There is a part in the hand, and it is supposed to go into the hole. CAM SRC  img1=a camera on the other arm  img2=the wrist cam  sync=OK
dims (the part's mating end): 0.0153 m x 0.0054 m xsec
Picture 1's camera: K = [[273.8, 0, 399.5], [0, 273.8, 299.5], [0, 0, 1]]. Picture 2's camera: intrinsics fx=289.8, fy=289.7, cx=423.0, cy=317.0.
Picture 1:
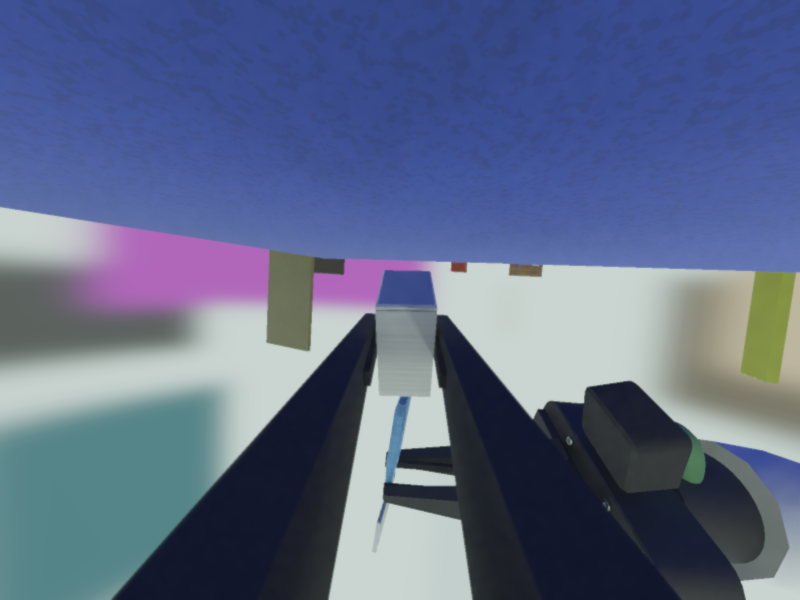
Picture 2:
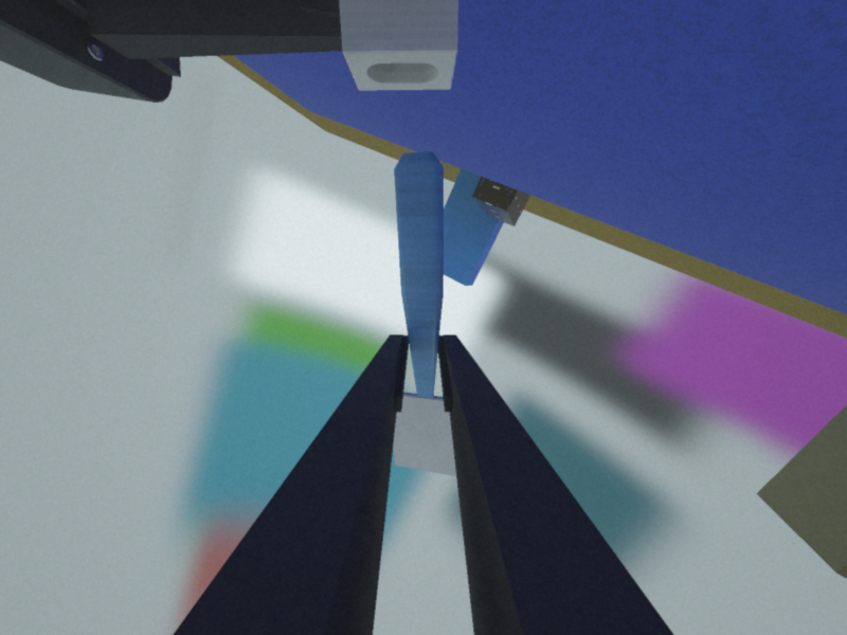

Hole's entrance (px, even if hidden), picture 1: (405, 369)
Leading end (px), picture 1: (404, 397)
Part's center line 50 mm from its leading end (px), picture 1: (393, 460)
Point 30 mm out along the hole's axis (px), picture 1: (404, 419)
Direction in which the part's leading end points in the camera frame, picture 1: [0.12, -0.87, -0.49]
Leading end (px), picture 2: (417, 153)
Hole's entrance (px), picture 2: (402, 73)
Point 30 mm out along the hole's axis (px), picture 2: (405, 189)
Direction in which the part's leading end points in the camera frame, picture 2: [-0.03, -0.93, -0.36]
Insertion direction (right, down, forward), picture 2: [-0.01, -0.97, -0.25]
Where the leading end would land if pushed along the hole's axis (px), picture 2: (416, 73)
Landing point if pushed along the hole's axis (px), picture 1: (405, 363)

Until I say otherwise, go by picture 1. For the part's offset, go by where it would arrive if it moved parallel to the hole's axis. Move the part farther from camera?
No

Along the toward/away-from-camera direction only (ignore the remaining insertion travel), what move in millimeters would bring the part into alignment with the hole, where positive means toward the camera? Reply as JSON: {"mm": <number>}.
{"mm": 3.9}

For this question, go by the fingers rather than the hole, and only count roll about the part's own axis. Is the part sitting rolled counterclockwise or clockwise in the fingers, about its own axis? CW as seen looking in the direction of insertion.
Counterclockwise

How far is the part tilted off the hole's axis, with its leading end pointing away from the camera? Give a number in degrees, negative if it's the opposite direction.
-1.0

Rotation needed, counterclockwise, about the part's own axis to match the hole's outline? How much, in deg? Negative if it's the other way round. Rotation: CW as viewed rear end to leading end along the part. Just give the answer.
-13.8

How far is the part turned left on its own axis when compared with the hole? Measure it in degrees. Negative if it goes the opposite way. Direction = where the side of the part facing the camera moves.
13.8
